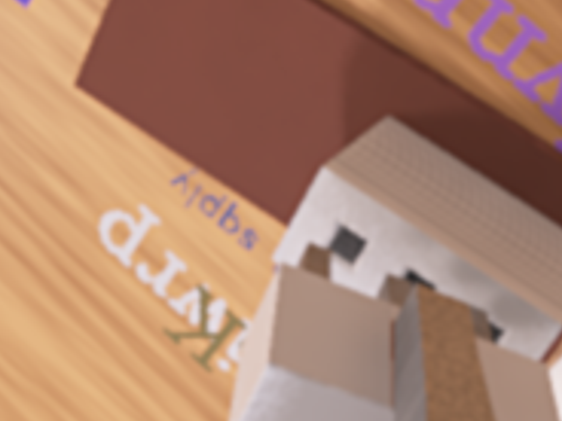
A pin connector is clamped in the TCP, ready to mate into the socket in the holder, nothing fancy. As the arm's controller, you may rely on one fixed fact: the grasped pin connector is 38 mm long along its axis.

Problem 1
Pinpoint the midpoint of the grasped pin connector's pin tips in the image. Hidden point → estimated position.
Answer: x=394, y=287
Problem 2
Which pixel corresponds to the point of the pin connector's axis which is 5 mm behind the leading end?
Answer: x=394, y=306
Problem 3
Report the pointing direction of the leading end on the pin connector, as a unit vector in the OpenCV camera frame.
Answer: [0.01, -0.49, 0.87]
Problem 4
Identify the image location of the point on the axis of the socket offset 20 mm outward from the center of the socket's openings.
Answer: x=371, y=348
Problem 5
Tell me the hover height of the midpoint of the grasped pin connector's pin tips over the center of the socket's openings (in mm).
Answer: 7.1
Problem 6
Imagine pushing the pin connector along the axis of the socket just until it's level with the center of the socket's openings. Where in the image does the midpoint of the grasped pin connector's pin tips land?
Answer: x=408, y=269
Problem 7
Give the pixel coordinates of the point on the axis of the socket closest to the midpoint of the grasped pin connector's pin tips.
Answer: x=399, y=310
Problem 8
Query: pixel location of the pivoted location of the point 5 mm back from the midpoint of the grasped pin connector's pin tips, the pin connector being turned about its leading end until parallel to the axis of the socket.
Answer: x=383, y=300
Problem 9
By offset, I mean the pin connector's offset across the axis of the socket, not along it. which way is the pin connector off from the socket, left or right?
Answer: left
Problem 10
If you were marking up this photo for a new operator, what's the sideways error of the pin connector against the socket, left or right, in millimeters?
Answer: Left, 0.9 mm
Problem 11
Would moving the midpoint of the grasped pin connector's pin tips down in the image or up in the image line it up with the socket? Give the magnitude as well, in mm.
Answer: 3.4 mm down
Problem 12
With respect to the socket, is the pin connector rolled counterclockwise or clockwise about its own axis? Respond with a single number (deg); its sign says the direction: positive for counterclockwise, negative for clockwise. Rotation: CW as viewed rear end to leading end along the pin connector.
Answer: 3
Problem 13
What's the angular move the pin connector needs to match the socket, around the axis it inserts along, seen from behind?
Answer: 3 degrees clockwise
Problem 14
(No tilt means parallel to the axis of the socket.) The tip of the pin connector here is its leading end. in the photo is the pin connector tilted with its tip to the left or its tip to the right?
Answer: left
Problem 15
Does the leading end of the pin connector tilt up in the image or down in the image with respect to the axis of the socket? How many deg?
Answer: 8 degrees up
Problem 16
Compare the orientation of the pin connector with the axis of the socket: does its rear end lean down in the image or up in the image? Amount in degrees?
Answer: 8 degrees down
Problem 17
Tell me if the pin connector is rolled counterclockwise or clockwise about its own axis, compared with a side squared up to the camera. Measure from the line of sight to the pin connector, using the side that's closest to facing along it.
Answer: clockwise
